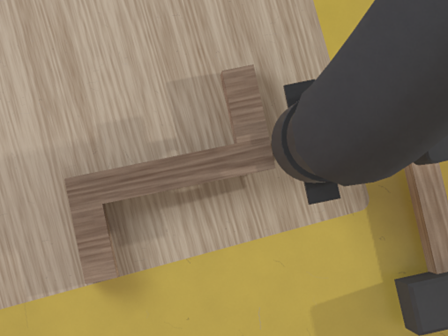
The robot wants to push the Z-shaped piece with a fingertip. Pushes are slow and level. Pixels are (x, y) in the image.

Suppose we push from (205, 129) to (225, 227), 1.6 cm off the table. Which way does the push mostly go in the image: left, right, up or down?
down

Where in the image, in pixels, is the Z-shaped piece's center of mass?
(169, 173)

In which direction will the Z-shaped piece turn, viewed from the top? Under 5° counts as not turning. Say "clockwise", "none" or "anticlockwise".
clockwise
